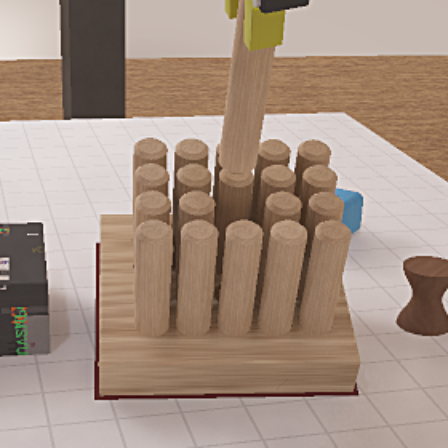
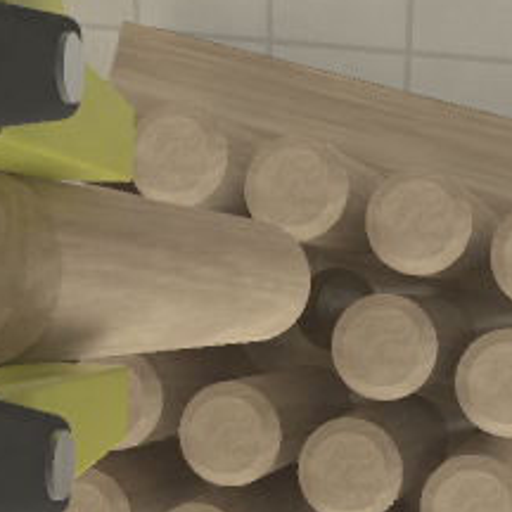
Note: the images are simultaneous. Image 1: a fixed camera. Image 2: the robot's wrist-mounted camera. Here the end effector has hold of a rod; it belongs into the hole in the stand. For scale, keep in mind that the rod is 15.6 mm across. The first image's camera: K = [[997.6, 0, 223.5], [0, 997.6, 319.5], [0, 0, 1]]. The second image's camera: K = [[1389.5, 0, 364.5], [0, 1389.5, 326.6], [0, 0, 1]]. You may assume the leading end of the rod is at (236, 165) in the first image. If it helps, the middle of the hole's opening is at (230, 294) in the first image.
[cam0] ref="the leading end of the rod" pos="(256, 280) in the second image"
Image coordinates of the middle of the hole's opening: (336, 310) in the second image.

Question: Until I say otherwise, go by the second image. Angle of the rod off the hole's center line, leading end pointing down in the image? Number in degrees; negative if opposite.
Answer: 0
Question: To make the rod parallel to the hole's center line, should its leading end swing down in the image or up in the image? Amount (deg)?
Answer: 0 deg
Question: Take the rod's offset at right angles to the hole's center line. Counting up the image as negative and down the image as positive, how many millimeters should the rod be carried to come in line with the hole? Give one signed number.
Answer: +4.2 mm
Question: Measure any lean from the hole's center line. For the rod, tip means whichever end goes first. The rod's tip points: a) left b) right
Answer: b
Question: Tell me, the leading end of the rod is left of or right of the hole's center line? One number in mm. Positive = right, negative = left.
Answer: 5.5
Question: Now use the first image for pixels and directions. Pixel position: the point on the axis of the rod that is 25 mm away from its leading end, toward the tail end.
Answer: (244, 114)
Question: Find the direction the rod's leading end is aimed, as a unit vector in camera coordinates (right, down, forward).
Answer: [-0.11, 0.69, 0.71]
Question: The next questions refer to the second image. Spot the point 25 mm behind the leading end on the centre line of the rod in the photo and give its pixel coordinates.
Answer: (191, 277)
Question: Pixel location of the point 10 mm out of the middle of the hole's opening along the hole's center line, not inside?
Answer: (325, 310)
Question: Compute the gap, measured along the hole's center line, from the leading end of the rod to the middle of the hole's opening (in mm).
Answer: 80.4
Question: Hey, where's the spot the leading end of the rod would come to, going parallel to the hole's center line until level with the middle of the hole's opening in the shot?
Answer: (365, 287)
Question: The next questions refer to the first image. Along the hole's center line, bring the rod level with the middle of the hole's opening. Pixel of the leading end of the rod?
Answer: (222, 302)
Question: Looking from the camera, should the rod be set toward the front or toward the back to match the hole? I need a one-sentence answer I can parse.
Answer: It should be set toward the back.
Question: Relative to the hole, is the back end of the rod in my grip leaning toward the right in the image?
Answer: Yes
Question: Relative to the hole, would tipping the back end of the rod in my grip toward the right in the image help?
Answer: No
